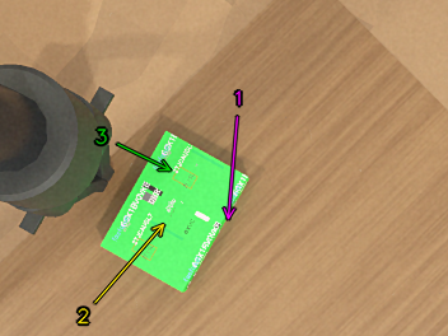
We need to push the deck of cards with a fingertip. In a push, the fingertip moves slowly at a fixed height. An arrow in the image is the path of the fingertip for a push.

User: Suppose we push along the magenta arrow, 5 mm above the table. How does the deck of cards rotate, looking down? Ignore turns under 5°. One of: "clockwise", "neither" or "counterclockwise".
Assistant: clockwise
